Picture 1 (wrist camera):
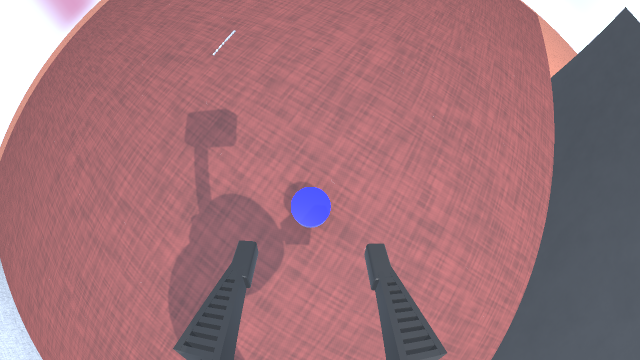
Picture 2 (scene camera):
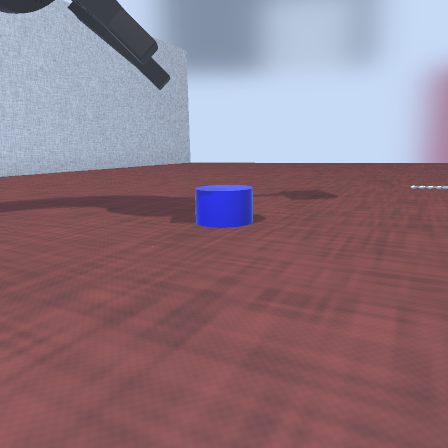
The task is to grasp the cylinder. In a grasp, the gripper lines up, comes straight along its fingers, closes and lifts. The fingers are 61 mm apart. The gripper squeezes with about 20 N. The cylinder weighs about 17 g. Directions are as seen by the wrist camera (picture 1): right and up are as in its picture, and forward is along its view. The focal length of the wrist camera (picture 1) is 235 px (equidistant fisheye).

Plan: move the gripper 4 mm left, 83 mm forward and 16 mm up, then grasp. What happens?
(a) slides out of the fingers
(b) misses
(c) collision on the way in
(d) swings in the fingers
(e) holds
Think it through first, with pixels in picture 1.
Open fingertips: (276, 204) and (344, 205)
Their height above the table: 9 mm
Way in: clear.
The fingers overlap it by 20 mm from their tips.
Width at the pads: 33 mm
Once gripped, the pads press on it head-on.
Weight: about 17 g
Center of mass: (310, 208)
The pads can hold that.
Answer: e

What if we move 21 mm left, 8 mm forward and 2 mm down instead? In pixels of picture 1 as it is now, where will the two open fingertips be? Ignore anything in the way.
(229, 245) and (328, 249)

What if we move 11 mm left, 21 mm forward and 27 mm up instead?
(247, 197) and (342, 200)

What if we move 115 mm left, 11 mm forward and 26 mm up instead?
(124, 195) and (186, 200)

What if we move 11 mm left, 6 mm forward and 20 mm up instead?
(241, 210) and (345, 213)
